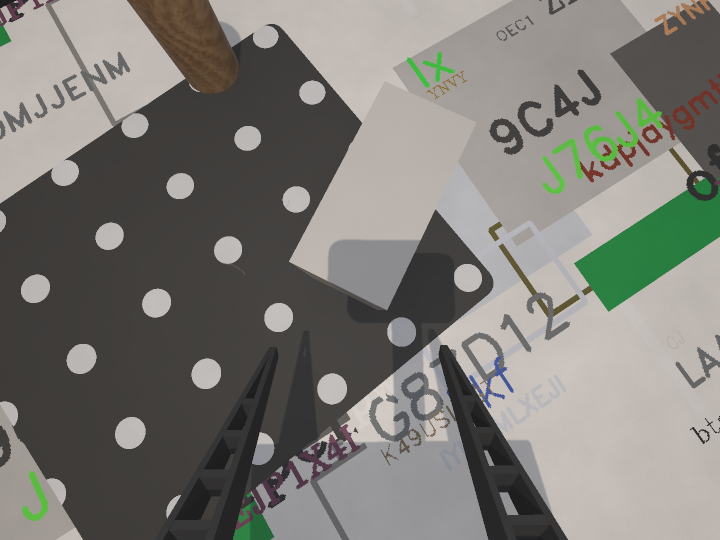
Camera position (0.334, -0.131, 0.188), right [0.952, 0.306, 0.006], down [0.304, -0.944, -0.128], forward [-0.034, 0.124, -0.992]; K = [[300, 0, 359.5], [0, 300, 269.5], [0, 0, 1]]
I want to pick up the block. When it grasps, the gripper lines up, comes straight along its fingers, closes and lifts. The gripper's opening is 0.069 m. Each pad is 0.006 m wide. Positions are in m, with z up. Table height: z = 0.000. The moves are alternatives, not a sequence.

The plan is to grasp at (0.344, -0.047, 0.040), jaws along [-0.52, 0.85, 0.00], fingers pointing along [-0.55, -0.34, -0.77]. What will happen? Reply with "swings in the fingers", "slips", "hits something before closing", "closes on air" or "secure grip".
slips

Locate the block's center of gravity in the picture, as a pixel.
(380, 213)

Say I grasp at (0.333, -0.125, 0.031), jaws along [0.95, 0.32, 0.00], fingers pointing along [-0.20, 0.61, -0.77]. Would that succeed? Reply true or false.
false

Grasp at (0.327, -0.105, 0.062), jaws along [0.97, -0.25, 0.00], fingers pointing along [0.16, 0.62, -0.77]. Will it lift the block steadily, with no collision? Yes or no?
Yes
